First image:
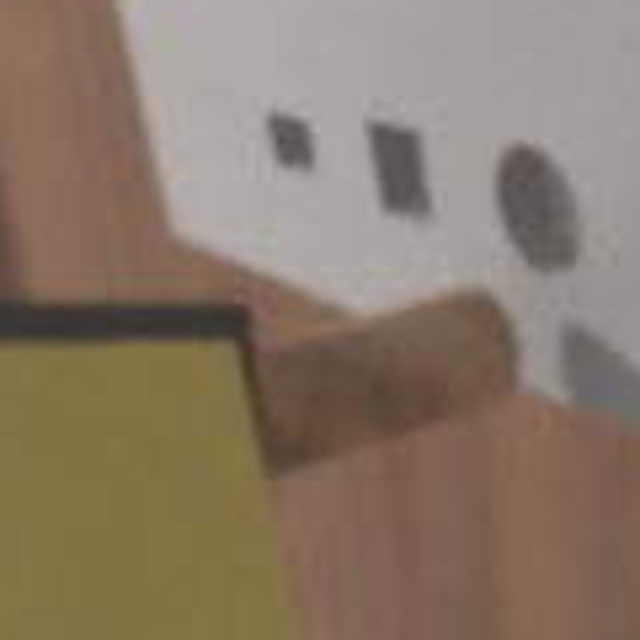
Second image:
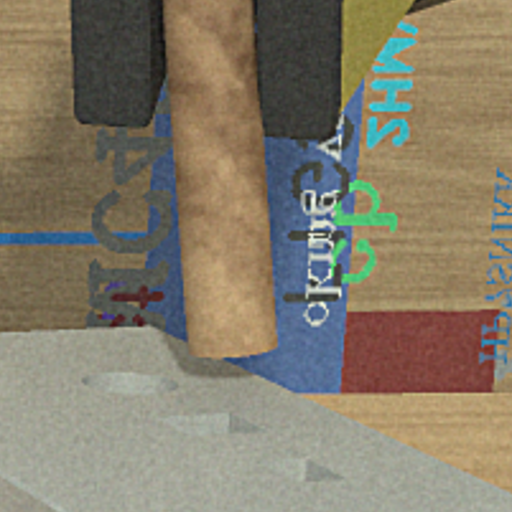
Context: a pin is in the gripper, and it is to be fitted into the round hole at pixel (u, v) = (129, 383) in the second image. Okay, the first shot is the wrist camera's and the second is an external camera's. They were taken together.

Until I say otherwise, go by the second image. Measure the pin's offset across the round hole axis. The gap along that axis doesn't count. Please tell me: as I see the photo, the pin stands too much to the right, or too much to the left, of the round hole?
Too much to the right
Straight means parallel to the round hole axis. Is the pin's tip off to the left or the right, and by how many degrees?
The right, 8°
